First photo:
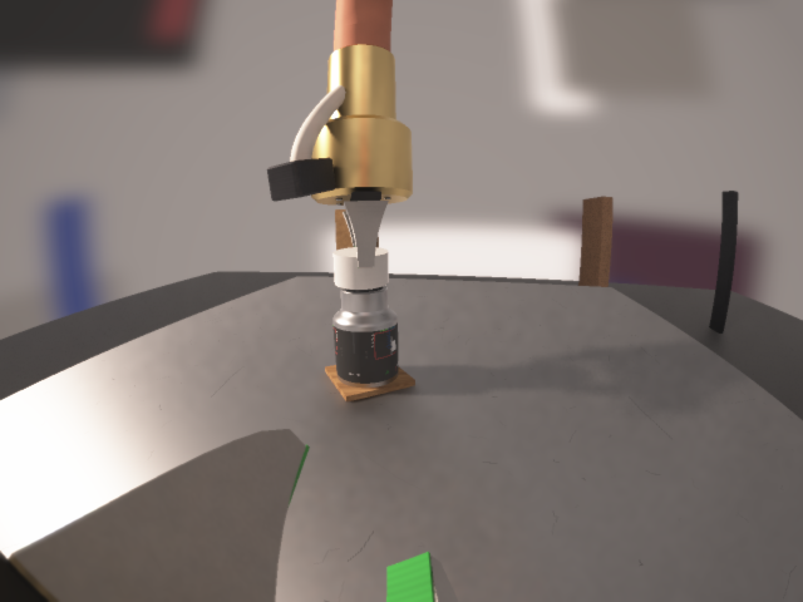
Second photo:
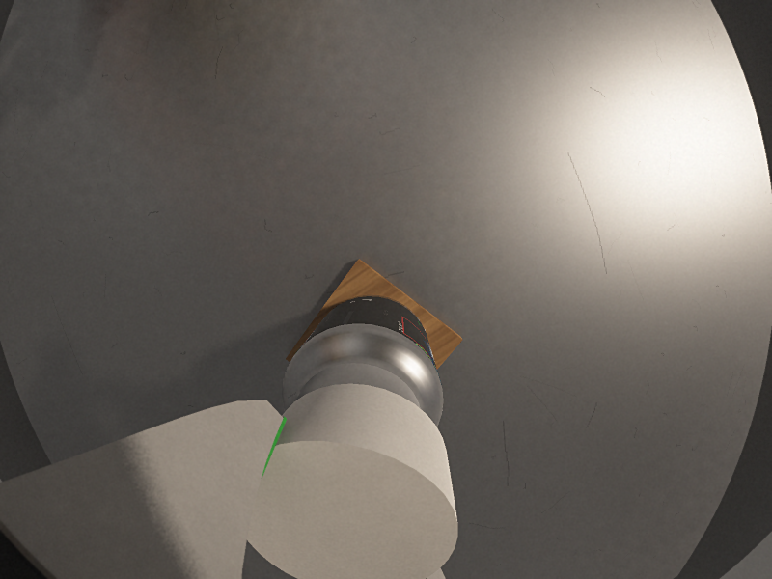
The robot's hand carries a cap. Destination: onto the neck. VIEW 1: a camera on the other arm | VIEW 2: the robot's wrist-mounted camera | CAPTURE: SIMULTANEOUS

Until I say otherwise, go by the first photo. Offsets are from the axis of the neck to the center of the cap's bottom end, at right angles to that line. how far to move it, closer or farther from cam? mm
closer, 1.1 mm

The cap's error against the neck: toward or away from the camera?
Away

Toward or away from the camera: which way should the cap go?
Toward the camera

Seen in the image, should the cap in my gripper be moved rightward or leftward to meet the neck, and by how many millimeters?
Rightward, 1.7 mm

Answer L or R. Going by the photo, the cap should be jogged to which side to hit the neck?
R

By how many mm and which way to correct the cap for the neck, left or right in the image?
1.7 mm right

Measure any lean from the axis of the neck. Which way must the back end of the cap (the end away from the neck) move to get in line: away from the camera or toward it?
Away from the camera

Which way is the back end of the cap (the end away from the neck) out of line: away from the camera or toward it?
Toward it

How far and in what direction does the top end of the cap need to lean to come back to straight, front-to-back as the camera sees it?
5° away from the camera
